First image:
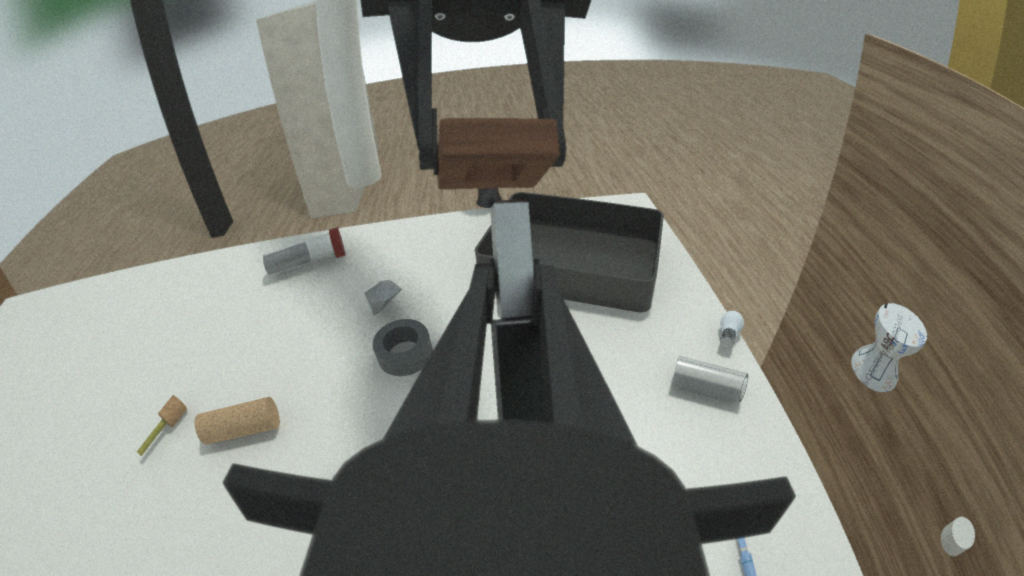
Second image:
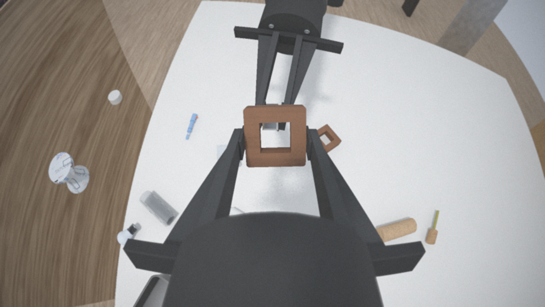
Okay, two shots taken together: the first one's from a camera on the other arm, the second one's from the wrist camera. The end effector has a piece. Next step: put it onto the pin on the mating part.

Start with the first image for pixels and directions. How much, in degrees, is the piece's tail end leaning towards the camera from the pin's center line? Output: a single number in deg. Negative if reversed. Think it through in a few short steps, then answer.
Leading end at (493, 173)
10 mm back along its center line: (492, 146)
If it were straight, that would be at (492, 146)
The difference has a component of 0.6 px further from the camera
At about 0.84 px/mm, that's 0.6 / 0.84 = 0.7 mm
Its tail end leans asin(0.7 / 10) = 4° that way, so its leading end points nearer to the camera
=> -4
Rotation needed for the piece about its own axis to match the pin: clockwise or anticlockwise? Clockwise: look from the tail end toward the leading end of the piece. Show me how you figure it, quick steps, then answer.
Across its leading end, its midline runs from (439, 174) to (546, 173)
Matched to the pin, that would run from (439, 175) to (546, 172)
So it's rolled about 2° anticlockwise
=> clockwise
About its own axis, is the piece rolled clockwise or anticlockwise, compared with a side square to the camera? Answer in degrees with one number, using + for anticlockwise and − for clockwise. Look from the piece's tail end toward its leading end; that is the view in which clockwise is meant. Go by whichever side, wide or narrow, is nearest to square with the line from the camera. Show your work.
Across its leading end, its midline runs from (439, 174) to (546, 173)
Square to the camera, that would run from (439, 177) to (547, 170)
So it's rolled about 9° anticlockwise
=> 9
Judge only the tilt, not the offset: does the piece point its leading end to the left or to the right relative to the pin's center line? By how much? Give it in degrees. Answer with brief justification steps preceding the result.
Leading end at (493, 173)
10 mm back along its center line: (492, 146)
If it were straight, that would be at (492, 146)
The difference has a component of 0.1 px to the right
At about 2.84 px/mm, that's 0.1 / 2.84 = 0.0 mm
Its tail end leans asin(0.0 / 10) = 0° that way
=> 0°
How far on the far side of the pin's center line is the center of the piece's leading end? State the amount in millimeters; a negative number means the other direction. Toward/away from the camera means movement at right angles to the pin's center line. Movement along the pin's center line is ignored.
5.1
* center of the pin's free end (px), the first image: (508, 202)
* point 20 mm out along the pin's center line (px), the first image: (504, 145)
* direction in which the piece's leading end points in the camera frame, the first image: [0.07, 1.00, -0.06]
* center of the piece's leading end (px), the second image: (275, 133)
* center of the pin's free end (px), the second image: (270, 122)
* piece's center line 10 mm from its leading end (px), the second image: (275, 137)
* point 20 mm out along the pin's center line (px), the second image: (269, 126)
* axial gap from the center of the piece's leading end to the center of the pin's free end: 11.6 mm
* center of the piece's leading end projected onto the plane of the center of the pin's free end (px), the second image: (275, 130)
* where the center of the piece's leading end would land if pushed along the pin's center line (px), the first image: (495, 205)
